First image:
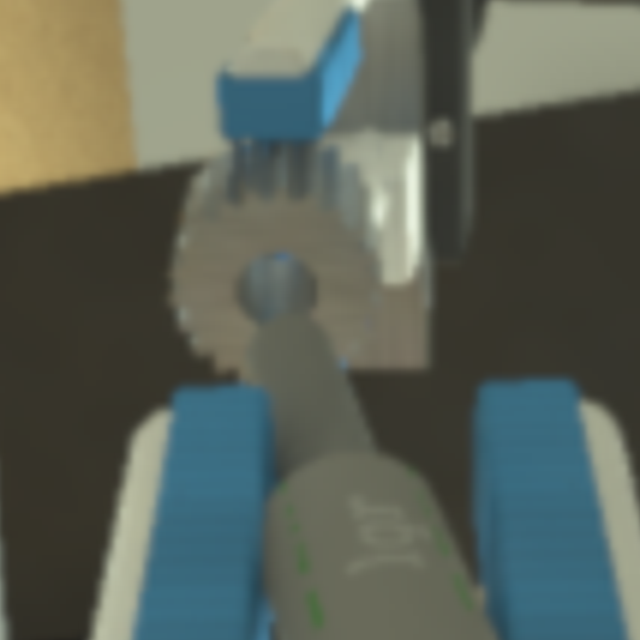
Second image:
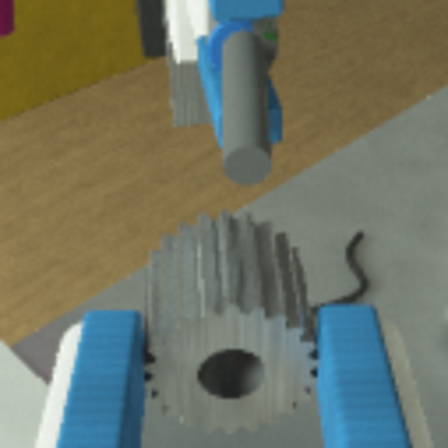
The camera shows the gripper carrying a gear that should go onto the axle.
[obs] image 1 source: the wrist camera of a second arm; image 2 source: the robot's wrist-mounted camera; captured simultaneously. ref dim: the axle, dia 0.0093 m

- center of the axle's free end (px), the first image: [289, 355]
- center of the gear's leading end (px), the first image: [277, 292]
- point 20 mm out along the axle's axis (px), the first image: [267, 288]
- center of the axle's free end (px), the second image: [247, 166]
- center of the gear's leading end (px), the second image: [224, 277]
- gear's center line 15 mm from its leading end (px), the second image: [228, 337]
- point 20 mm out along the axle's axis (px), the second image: [250, 240]
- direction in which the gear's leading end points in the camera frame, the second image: [-0.03, -0.71, 0.70]
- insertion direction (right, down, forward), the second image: [0.00, -0.81, 0.59]
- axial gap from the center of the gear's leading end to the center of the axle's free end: 30.9 mm
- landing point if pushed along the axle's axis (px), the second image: [222, 158]
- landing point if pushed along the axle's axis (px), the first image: [312, 395]
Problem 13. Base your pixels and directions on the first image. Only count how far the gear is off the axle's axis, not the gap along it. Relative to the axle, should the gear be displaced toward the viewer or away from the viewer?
Toward the viewer
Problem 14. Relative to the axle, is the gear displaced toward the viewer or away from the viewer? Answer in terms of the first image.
Away from the viewer
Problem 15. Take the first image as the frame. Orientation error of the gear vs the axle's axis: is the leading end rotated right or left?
left
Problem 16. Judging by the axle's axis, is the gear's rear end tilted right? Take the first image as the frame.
yes
